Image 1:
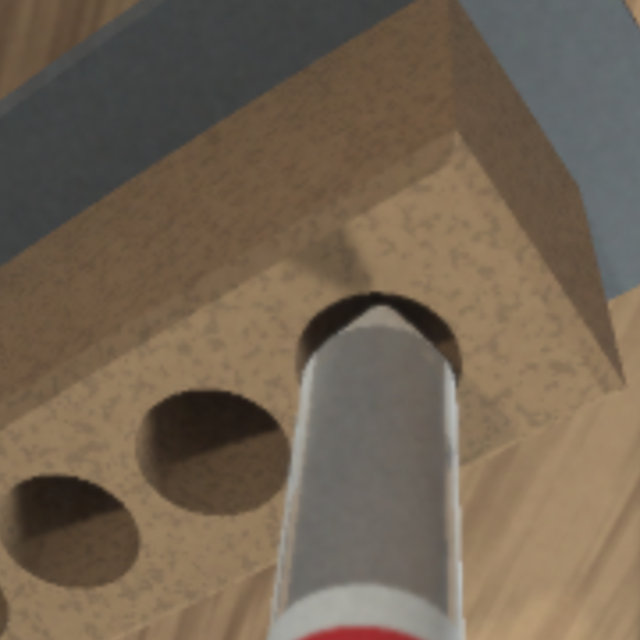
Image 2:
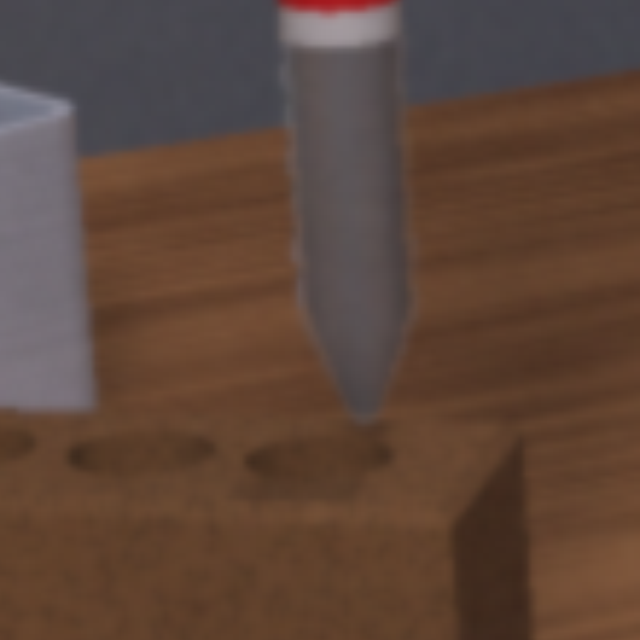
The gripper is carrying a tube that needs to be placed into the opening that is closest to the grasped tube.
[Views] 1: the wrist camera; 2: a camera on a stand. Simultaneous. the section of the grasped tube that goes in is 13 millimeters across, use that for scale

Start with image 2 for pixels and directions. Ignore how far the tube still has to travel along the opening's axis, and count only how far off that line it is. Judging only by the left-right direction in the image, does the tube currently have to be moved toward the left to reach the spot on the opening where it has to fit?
Yes

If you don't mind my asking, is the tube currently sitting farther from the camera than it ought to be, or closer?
farther
